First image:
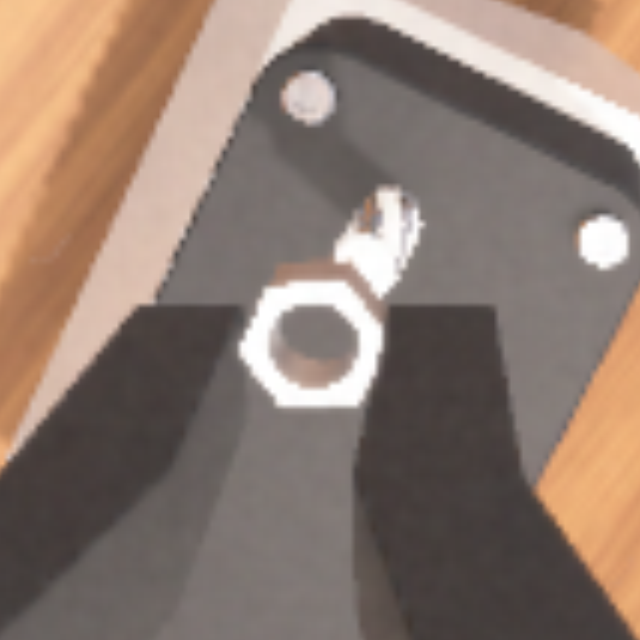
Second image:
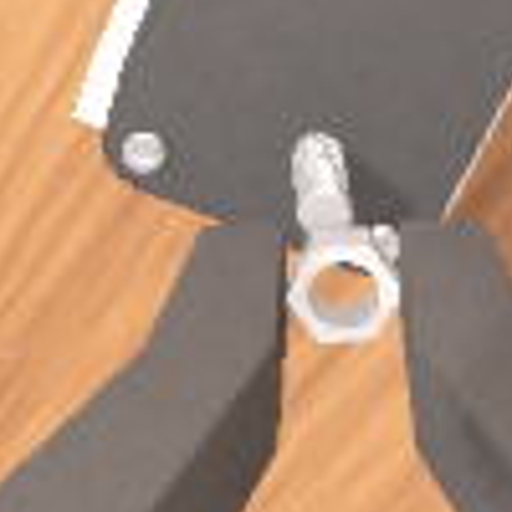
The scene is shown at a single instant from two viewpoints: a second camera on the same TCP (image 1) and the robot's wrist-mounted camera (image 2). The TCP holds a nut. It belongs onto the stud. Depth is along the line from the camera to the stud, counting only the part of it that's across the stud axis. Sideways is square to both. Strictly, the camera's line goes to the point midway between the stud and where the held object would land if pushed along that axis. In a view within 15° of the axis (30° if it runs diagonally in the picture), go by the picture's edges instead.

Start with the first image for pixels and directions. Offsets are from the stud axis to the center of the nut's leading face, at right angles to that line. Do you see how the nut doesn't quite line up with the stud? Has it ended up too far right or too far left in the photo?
It's ended up too far left.

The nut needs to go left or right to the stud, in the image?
Right

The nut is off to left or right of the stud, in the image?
Left
